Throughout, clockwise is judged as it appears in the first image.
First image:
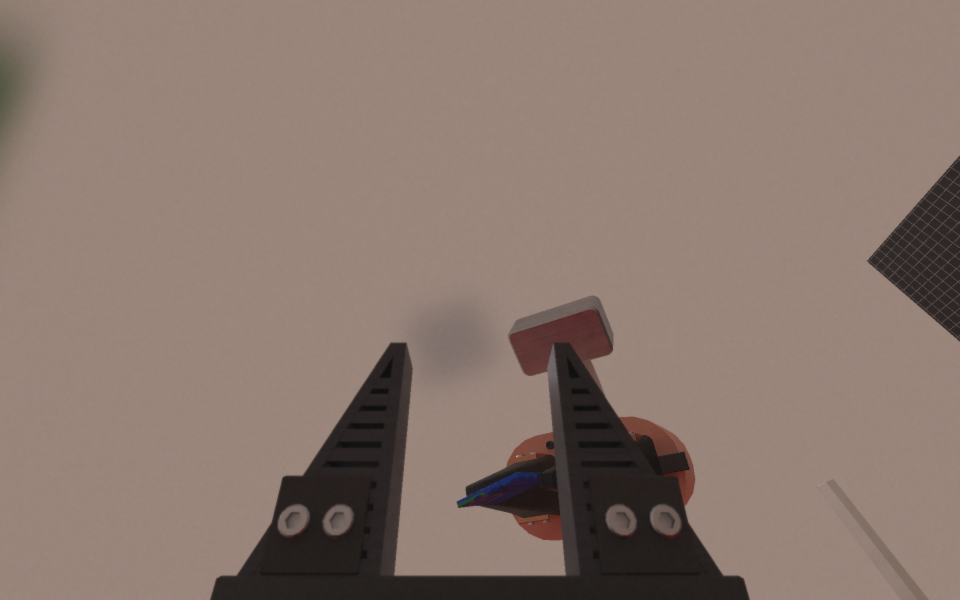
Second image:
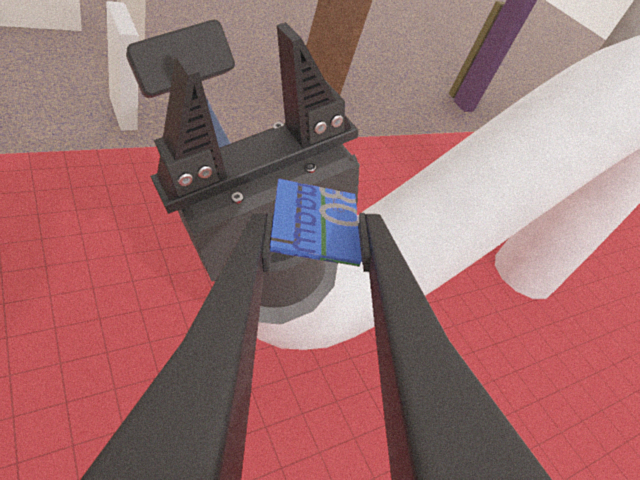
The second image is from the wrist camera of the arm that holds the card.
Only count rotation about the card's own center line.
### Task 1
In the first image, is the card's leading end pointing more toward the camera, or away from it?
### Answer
Toward

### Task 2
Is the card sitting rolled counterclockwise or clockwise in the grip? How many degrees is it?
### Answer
Counterclockwise, 13°
